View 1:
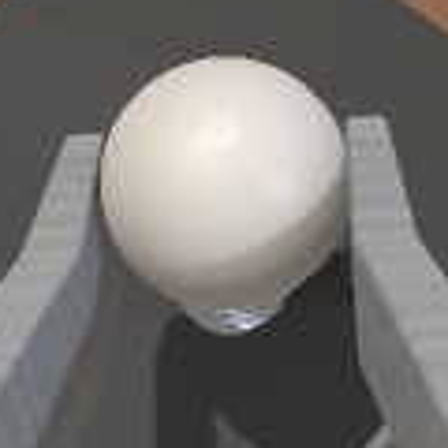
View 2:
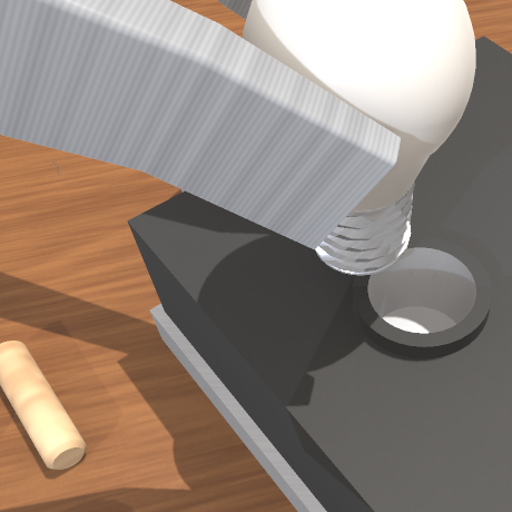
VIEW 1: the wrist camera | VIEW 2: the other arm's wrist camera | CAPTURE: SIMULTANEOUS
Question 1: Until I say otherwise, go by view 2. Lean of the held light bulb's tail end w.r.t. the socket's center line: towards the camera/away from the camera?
Towards
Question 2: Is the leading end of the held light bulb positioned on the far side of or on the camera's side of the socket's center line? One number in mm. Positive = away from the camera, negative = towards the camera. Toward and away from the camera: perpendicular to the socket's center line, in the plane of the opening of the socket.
+8.8
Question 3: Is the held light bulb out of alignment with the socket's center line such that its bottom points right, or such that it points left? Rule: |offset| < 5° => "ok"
ok
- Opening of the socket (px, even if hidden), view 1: (282, 208)
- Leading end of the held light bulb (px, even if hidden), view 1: (231, 279)
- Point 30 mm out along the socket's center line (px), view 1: (272, 126)
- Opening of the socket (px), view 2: (422, 288)
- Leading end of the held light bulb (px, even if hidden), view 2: (360, 237)
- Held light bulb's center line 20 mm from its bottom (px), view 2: (359, 151)
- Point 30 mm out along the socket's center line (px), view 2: (433, 147)
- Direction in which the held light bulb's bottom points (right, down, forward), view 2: [-0.02, 0.53, 0.85]
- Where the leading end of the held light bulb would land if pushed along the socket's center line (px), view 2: (360, 246)
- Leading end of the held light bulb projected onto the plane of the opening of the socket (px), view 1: (232, 284)
